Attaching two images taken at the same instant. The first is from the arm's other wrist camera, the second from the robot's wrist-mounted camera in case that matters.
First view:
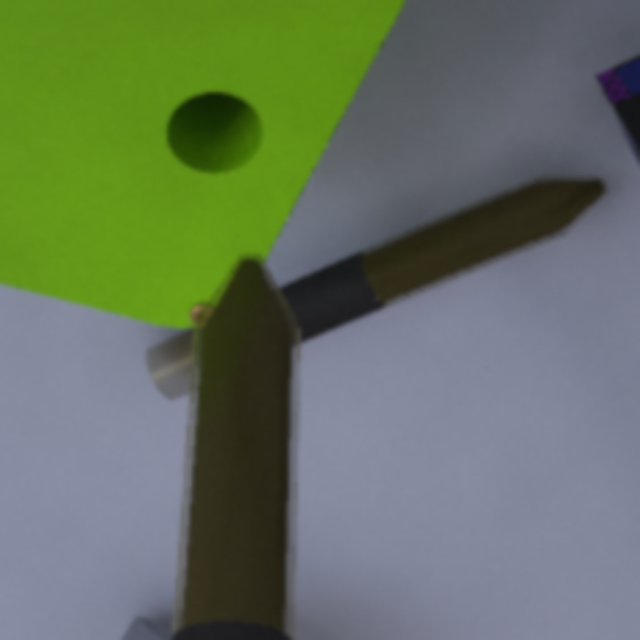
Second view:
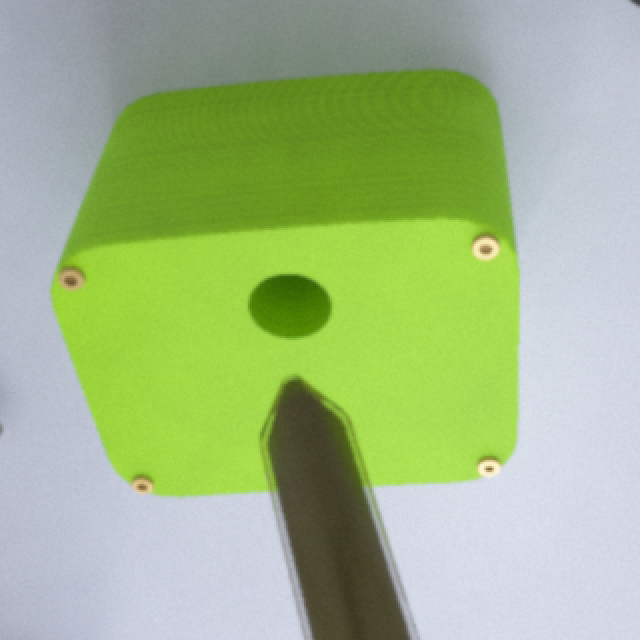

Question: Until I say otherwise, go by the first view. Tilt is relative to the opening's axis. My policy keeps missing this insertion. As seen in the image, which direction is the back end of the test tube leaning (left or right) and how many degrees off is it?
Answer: Left, 4.3 degrees

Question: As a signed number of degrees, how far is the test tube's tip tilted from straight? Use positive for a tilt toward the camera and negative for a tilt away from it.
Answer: +13.3°

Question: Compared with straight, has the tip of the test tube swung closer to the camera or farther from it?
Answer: closer

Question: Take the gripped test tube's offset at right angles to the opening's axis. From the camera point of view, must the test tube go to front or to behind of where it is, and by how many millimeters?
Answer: To front, 5.1 mm

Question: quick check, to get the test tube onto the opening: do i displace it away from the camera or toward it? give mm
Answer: toward the camera, 5.1 mm

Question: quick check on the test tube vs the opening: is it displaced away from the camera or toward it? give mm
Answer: away from the camera, 5.1 mm

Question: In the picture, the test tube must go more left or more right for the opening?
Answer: More left

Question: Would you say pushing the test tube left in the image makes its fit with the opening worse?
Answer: No

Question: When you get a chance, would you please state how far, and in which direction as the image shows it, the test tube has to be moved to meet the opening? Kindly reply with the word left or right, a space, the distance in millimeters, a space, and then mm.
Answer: left 4.1 mm
